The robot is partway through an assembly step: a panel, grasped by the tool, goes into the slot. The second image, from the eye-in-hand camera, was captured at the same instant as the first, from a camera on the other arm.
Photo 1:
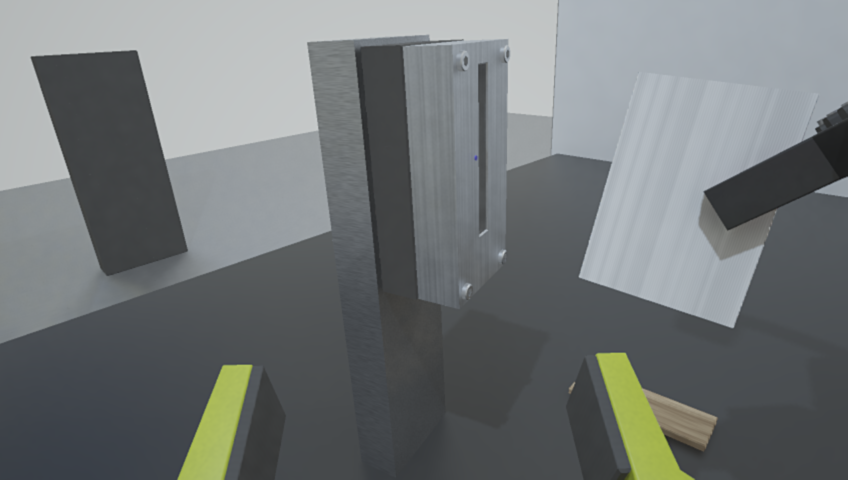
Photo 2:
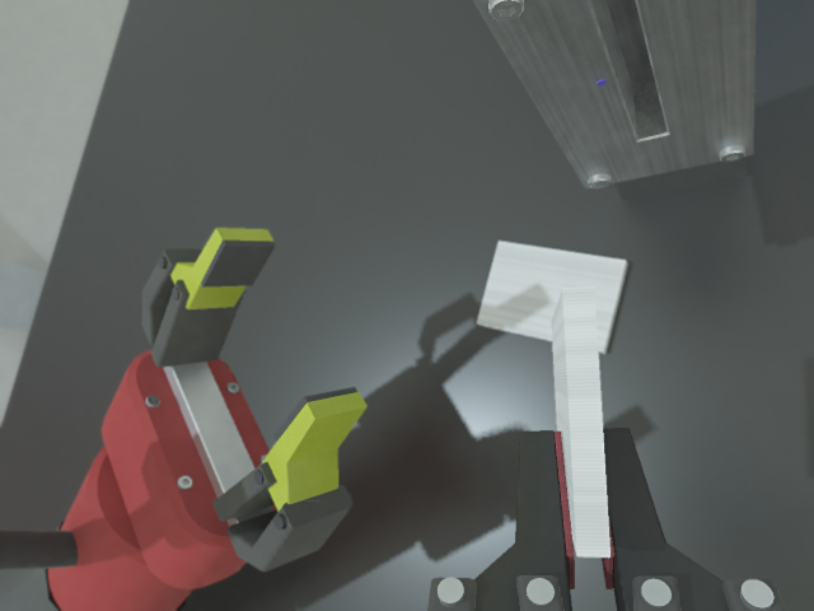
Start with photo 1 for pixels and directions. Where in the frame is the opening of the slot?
(483, 153)
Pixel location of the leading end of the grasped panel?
(609, 179)
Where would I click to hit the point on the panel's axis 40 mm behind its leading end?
(755, 212)
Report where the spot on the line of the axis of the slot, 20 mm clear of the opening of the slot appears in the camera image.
(532, 157)
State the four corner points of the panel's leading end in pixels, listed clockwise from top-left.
(638, 71), (641, 75), (582, 274), (578, 277)
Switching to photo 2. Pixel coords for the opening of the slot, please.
(633, 73)
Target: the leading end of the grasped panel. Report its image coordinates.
(567, 306)
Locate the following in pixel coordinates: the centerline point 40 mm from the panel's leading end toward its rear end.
(578, 493)
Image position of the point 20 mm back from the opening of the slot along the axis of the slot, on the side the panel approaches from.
(643, 154)
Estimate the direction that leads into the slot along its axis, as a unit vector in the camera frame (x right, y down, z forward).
[-0.02, -0.97, 0.24]
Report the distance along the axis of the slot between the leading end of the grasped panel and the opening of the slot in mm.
51.9 mm
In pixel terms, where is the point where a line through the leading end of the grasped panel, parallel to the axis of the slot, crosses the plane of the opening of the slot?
(551, 95)
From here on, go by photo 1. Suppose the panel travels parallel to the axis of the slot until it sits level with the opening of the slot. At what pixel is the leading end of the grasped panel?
(461, 165)
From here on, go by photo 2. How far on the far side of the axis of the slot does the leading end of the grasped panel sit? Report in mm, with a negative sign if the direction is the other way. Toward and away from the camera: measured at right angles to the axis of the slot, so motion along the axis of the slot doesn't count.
2.8
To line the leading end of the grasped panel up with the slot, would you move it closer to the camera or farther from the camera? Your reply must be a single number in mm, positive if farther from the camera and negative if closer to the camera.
-2.8
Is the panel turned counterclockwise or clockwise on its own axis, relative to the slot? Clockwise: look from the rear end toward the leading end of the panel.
Clockwise
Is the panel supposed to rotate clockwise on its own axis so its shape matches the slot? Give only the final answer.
No
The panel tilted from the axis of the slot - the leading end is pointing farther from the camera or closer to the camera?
Closer
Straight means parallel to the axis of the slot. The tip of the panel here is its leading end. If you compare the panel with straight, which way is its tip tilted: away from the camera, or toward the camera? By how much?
Toward the camera, 7 degrees
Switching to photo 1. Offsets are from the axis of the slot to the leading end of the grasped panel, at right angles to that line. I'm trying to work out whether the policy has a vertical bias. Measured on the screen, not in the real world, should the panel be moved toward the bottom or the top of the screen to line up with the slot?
Top
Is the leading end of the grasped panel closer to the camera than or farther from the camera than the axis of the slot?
Closer
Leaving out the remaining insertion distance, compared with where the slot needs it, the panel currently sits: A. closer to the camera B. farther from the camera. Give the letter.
A
